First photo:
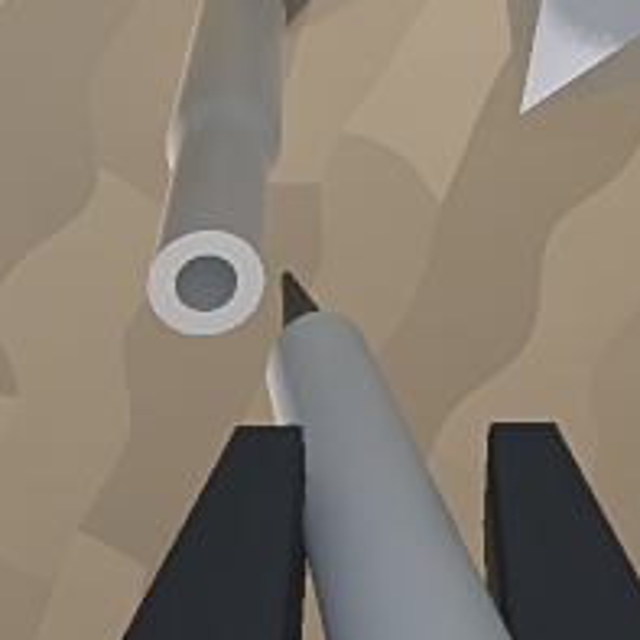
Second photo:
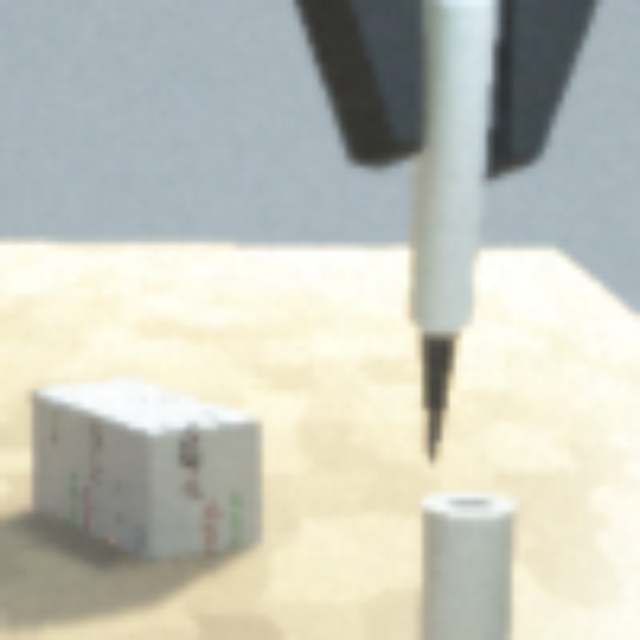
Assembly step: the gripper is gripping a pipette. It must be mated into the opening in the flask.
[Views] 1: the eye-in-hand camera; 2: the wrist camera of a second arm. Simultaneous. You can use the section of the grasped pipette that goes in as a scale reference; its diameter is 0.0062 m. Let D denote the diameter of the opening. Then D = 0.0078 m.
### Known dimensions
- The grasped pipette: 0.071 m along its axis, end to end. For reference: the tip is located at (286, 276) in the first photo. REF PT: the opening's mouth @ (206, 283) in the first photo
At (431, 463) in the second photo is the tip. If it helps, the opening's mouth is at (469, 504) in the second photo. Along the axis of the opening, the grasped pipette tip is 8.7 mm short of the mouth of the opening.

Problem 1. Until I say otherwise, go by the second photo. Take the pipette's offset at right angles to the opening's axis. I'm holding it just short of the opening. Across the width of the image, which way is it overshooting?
To the left.

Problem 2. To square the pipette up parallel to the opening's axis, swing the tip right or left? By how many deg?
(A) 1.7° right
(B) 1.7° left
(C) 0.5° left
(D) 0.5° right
A

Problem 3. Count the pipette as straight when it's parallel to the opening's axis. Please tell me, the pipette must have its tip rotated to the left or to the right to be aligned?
To the right.

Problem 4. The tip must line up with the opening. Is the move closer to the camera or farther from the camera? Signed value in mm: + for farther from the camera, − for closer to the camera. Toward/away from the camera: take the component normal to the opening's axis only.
10.6

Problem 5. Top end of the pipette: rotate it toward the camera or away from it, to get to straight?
Away

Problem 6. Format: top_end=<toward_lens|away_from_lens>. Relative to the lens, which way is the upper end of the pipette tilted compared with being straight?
top_end=toward_lens
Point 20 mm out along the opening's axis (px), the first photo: (189, 414)
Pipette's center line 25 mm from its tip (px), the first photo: (319, 370)
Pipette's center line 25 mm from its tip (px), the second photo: (440, 312)
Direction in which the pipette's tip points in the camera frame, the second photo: [-0.02, 0.85, 0.53]
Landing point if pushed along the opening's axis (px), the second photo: (430, 519)
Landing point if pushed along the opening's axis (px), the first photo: (287, 229)
